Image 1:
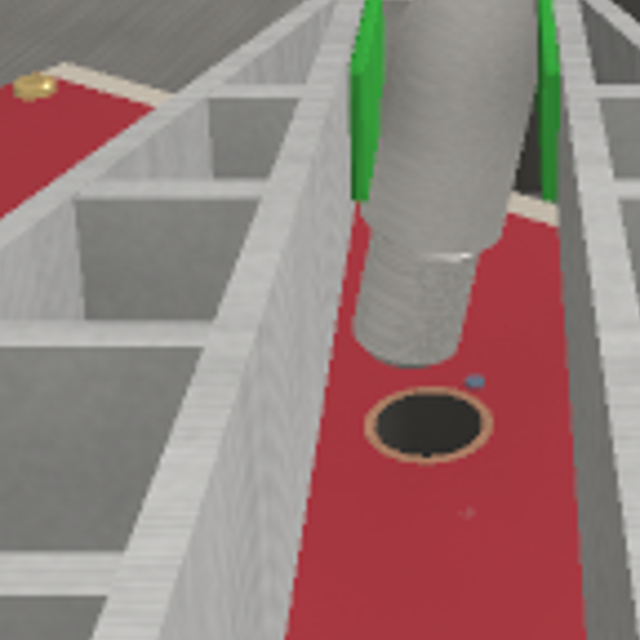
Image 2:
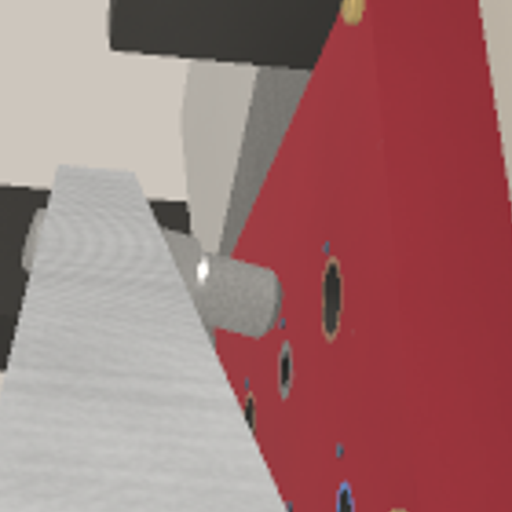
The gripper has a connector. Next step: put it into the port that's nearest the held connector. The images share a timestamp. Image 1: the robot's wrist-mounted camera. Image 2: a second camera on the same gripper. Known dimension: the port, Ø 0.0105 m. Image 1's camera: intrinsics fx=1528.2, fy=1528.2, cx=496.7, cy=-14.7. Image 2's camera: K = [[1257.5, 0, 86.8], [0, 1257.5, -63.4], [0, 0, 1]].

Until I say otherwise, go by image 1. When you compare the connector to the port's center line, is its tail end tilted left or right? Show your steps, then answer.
Tip at [402, 347]
30 mm back along its center line: [465, 57]
If it were straight, that would be at [395, 51]
The difference has a component of 69.7 px right
At about 11.34 px/mm, that's 69.7 / 11.34 = 6.1 mm
Its tail end leans asin(6.1 / 30) = 12° that way, so its tip points left
Final answer: right
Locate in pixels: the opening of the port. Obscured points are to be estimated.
[428, 423]
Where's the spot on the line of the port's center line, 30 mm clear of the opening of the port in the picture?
[424, 138]
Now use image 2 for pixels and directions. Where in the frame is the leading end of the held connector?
[273, 306]
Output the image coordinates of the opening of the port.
[331, 298]
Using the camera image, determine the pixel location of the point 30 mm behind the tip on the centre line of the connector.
[83, 253]
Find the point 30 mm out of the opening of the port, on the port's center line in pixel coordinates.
[132, 280]
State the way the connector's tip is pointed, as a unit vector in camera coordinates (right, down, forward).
[0.95, 0.29, 0.10]
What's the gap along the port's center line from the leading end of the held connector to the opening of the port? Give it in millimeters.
8.4 mm
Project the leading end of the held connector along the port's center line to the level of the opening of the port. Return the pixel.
[328, 311]
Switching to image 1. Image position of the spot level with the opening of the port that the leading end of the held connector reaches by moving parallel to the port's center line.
[404, 423]
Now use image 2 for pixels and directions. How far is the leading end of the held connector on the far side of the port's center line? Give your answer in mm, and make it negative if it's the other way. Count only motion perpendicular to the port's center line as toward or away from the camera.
+1.4
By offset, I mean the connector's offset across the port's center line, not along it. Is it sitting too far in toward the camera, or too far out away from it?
Too far out away from it
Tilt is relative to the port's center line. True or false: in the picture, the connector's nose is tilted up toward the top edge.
False
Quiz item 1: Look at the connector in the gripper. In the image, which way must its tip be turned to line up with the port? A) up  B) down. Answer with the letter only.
A
